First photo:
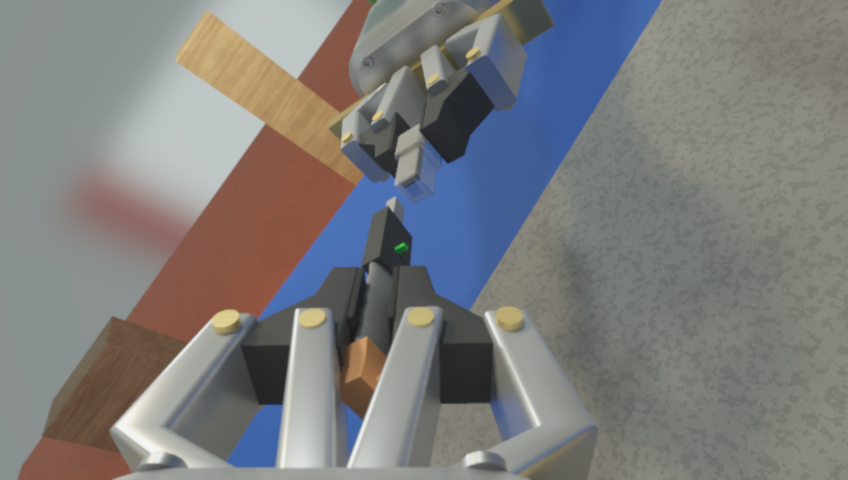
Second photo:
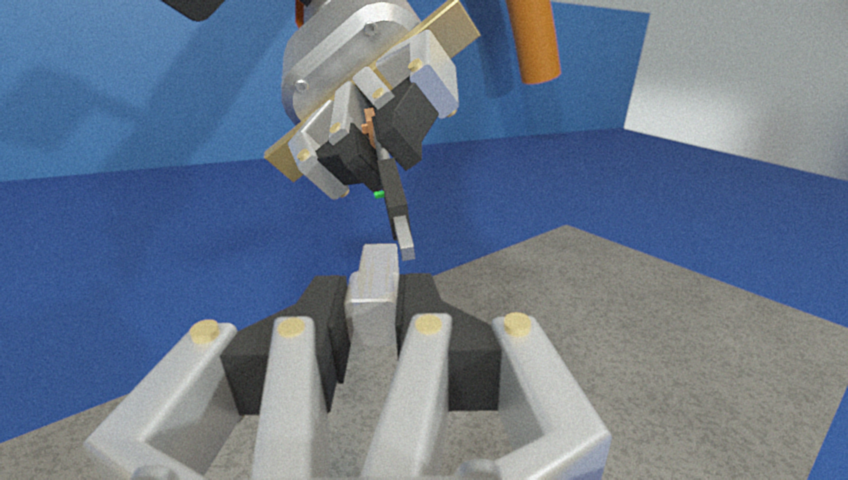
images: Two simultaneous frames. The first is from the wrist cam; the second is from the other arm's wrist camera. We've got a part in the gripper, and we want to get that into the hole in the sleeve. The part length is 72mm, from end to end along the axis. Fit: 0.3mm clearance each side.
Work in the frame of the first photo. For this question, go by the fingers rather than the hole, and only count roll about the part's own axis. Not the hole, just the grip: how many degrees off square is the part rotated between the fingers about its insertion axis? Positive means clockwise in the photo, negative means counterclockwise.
-31°
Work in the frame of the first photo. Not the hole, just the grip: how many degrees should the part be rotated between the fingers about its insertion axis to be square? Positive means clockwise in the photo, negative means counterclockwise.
31°
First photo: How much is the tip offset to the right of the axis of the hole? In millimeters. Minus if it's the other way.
-5
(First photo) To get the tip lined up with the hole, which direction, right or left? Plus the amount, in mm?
right, 5 mm
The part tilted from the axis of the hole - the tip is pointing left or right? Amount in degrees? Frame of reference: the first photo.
left, 1°
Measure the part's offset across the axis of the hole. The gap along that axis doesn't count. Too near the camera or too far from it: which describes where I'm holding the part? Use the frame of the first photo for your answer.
Too far from it.
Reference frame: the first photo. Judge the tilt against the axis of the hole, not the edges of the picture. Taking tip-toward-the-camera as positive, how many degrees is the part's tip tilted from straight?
-14 degrees
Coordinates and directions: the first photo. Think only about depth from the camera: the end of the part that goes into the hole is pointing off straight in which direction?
Away from the camera
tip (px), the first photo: [395, 204]
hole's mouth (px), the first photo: [414, 190]
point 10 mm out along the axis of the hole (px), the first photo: [410, 213]
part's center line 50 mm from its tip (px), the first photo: [379, 317]
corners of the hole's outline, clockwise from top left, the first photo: [403, 187], [413, 181], [424, 193], [414, 198]
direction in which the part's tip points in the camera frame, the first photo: [0.02, -0.53, 0.85]
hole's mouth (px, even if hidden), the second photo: [381, 259]
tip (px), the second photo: [408, 253]
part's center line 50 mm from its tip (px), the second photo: [382, 153]
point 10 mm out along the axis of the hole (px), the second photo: [384, 238]
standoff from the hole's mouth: 2 mm
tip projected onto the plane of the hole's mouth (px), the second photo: [407, 258]
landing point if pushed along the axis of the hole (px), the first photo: [396, 199]
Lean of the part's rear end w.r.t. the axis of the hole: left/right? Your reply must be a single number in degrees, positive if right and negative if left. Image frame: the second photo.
-12
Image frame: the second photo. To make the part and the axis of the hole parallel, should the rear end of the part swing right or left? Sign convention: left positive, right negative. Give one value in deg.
-12
